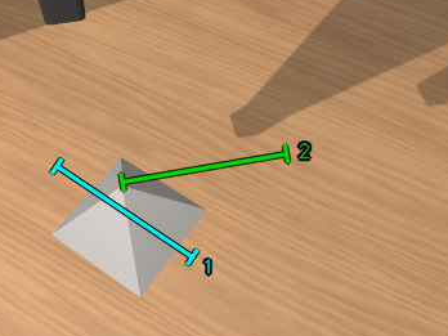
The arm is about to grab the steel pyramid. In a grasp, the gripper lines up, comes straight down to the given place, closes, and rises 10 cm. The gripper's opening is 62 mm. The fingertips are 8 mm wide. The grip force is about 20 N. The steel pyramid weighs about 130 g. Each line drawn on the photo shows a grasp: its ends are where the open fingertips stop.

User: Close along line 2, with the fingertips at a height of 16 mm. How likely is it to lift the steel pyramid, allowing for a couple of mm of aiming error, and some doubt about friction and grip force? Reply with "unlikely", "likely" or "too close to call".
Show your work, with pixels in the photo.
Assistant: Open fingertips: (122, 182) and (286, 153)
Way in: a finger hits the steel pyramid at (120, 183).
Answer: unlikely
